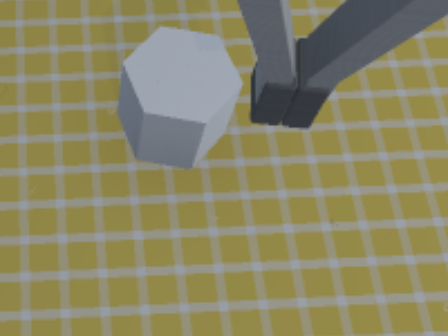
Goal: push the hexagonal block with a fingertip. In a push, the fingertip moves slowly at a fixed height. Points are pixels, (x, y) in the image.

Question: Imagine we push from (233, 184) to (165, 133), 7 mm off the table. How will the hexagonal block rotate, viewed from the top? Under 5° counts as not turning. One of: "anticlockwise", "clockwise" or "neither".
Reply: clockwise
